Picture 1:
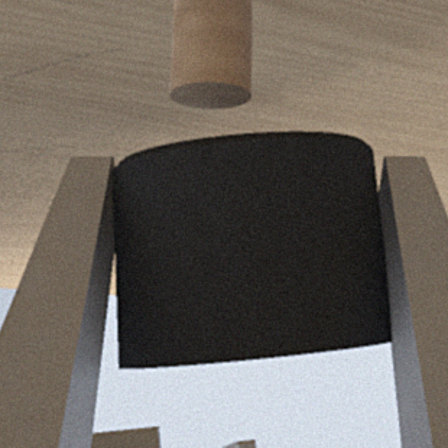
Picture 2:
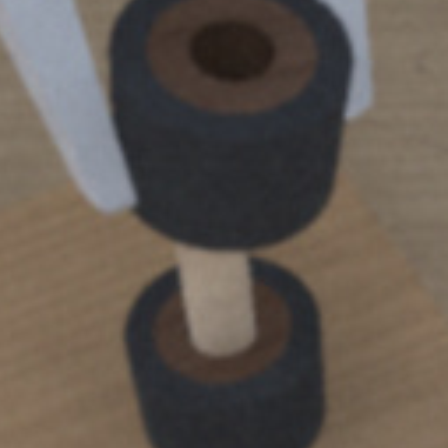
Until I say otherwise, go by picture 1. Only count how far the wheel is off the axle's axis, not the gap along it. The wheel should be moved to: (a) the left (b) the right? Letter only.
a
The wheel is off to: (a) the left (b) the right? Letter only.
b
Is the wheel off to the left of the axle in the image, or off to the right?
It's off to the right.
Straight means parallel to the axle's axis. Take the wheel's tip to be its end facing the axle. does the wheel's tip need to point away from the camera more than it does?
yes
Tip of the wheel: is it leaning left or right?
Left.
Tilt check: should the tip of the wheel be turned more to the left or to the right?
right
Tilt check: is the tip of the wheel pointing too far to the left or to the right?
left
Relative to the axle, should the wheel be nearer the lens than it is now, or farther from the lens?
Farther
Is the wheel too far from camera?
No
